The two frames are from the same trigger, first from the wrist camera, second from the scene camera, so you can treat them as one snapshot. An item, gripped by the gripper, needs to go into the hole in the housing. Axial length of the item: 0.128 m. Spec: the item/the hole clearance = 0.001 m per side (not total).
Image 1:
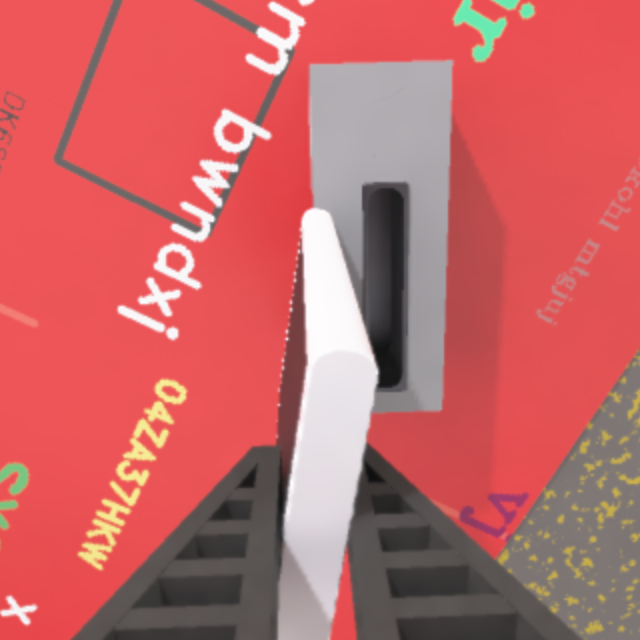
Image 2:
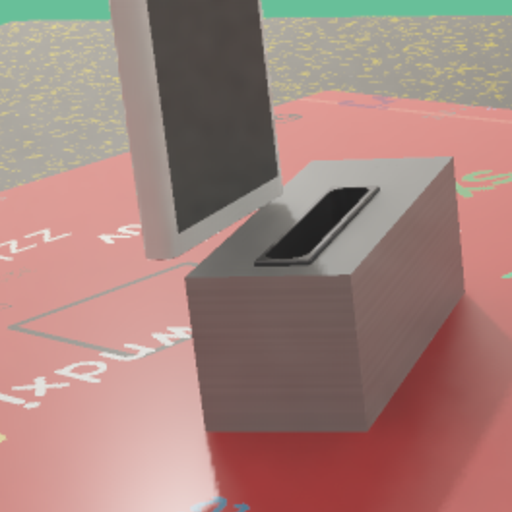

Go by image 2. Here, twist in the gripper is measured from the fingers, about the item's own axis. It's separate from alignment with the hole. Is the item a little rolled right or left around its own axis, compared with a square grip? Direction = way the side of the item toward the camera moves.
Left
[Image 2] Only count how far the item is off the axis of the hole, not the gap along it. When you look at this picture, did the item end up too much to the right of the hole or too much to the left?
left
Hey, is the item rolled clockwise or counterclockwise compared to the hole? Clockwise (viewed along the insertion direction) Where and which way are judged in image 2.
Clockwise
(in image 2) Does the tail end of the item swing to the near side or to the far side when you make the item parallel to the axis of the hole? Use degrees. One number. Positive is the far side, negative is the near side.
0
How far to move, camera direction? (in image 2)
4.2 mm toward the camera.
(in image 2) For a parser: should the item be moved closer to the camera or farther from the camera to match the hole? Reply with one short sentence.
It should be moved closer to the camera.
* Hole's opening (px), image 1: (385, 292)
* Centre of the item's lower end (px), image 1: (304, 308)
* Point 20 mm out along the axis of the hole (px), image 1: (394, 310)
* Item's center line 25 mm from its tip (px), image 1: (305, 333)
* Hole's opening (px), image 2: (319, 221)
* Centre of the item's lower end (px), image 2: (217, 224)
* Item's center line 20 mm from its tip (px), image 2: (206, 140)
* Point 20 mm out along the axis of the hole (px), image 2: (310, 136)
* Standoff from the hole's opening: 0.9 mm
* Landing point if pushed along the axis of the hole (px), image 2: (217, 228)
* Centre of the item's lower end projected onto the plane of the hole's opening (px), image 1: (304, 308)
